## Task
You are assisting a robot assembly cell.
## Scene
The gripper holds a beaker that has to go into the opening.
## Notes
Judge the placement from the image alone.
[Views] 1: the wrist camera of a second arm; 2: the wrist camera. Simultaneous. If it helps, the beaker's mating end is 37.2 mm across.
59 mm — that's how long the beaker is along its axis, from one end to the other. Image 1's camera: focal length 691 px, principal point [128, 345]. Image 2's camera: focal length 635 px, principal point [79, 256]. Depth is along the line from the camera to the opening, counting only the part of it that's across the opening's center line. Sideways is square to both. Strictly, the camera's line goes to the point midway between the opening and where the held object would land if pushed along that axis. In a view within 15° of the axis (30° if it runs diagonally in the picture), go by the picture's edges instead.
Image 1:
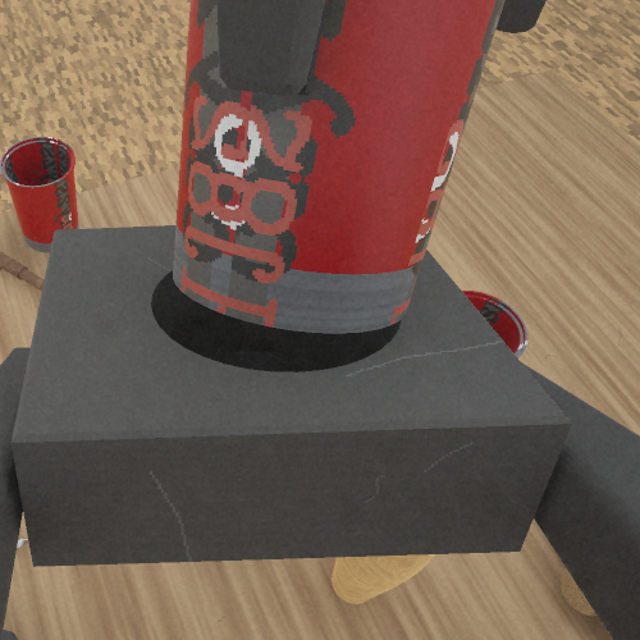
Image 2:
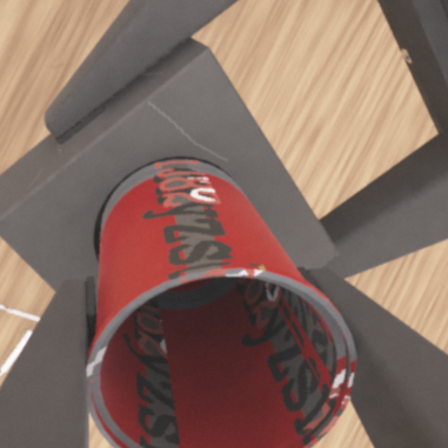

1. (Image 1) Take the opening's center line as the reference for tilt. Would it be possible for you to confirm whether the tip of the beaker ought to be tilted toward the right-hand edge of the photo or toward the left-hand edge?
It ought to be tilted toward the right-hand edge.

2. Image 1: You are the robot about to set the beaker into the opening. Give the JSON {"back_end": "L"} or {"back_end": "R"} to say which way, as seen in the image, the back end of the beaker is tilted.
{"back_end": "R"}

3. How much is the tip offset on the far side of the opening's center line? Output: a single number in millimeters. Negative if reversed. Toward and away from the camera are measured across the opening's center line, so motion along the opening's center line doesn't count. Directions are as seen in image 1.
-0.9

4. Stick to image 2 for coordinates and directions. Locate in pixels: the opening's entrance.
[171, 231]

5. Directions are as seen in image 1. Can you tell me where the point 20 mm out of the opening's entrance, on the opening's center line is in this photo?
[282, 185]

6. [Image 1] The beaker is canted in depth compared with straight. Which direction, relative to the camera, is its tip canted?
Toward the camera

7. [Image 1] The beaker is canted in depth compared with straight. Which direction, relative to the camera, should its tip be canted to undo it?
Away from the camera

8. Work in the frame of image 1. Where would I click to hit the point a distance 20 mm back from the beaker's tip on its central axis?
[309, 160]

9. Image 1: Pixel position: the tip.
[286, 285]

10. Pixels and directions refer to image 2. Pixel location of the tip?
[175, 230]

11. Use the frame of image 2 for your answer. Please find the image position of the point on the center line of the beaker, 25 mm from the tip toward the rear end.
[189, 280]

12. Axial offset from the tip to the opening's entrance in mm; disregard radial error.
3.6 mm

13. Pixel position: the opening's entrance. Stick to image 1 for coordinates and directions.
[272, 300]

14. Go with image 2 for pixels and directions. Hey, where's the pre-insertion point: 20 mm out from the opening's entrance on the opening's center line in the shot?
[197, 270]

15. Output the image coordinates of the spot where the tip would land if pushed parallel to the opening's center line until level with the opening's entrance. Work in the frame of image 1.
[284, 304]

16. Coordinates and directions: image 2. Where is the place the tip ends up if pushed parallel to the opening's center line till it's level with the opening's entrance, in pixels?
[171, 224]

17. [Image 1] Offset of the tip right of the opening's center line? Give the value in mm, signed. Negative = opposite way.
2.0

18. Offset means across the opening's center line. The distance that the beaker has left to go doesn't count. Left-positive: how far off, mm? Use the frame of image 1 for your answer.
-2.0 mm
